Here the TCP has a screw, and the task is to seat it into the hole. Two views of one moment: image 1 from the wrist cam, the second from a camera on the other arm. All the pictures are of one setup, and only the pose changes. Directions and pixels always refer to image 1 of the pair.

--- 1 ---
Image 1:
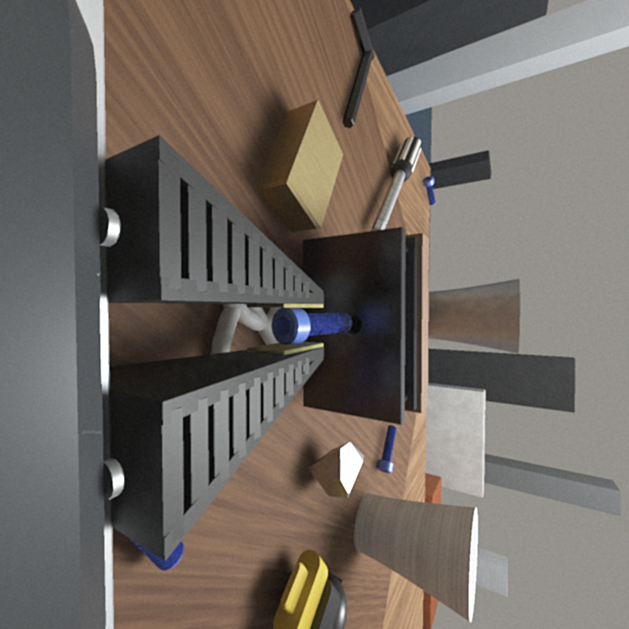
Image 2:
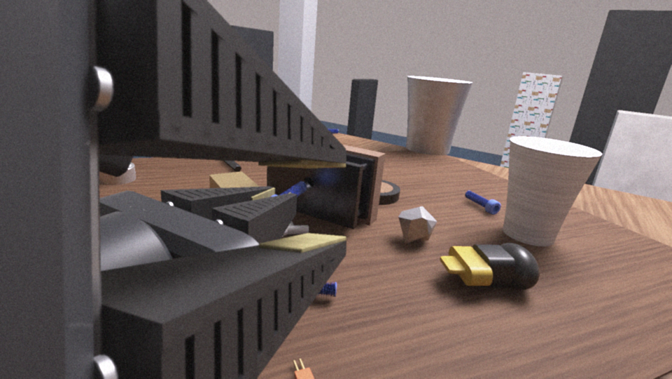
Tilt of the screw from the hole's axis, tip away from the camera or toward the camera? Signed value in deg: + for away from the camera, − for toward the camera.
-8
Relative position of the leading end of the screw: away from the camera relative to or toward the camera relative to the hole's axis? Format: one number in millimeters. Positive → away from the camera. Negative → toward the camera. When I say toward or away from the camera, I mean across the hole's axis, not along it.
0.9
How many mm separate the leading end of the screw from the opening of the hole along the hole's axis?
5.9 mm

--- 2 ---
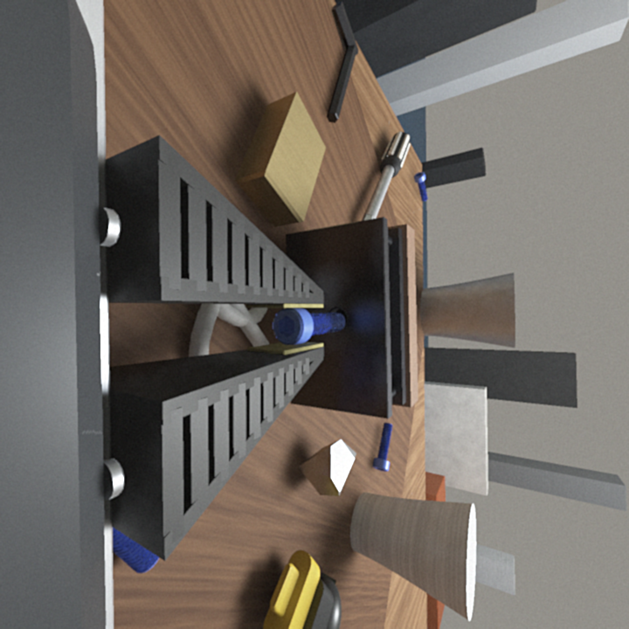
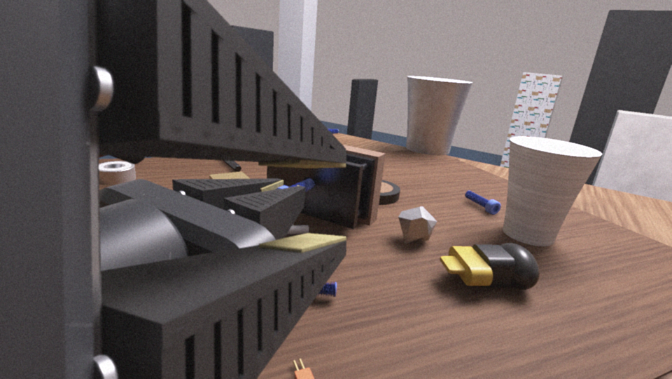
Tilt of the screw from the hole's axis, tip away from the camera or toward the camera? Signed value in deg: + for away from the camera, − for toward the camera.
0
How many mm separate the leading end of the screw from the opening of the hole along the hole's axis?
0.2 mm
